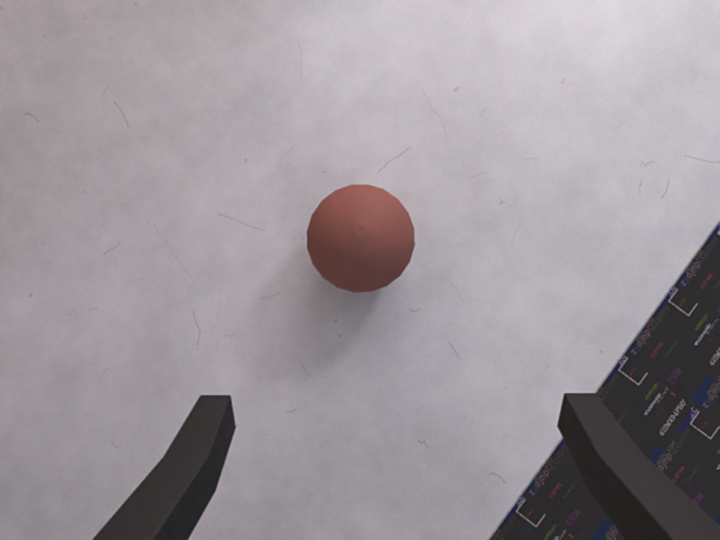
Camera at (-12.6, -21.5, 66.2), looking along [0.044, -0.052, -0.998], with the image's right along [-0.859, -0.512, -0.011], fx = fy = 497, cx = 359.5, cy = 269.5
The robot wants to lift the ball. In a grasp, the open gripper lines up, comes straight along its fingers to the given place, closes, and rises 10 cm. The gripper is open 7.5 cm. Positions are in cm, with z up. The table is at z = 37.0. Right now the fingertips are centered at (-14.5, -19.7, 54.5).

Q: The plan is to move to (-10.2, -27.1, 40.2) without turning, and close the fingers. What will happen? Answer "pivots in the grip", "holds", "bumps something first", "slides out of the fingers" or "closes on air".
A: slides out of the fingers

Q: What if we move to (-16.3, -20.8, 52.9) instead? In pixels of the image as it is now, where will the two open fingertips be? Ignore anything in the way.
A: (329, 398) and (615, 397)

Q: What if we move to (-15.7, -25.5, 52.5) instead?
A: (401, 238) and (674, 235)
